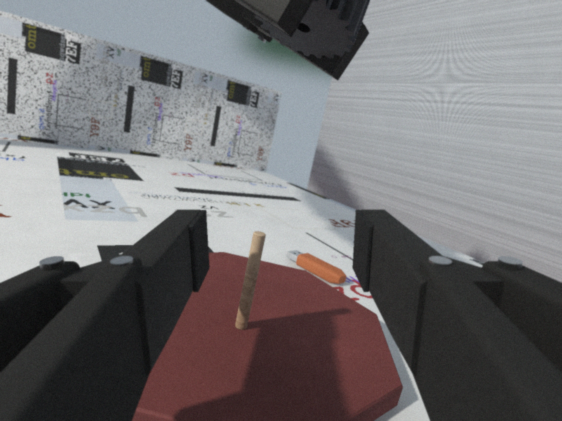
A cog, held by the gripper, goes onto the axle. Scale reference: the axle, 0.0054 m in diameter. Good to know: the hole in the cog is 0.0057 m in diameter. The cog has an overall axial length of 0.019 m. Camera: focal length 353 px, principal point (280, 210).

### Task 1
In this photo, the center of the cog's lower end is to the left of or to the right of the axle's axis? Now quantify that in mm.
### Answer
0.8 mm right

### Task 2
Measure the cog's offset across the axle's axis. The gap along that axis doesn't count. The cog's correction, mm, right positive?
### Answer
-0.8 mm

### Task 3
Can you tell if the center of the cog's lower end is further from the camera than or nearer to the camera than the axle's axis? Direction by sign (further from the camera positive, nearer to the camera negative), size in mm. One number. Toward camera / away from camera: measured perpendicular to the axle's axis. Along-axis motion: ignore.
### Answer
1.4

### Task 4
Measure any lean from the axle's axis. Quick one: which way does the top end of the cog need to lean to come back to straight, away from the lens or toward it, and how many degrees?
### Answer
Toward the lens, 14°

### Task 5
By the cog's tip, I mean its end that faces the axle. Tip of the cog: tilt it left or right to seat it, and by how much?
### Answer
Right by 9°
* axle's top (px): (259, 232)
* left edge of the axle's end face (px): (254, 231)
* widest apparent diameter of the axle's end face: 11 px
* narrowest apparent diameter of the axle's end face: 3 px
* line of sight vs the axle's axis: 73 degrees
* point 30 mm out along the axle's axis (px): (273, 163)
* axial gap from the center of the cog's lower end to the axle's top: 81.8 mm
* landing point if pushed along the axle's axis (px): (261, 232)
